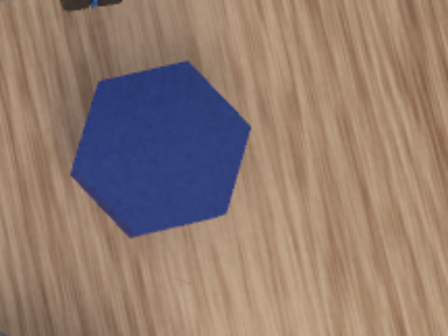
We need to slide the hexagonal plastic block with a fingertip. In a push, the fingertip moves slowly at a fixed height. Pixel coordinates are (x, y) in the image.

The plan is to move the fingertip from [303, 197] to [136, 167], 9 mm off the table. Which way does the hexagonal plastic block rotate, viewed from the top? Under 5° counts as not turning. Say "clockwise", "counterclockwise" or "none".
clockwise
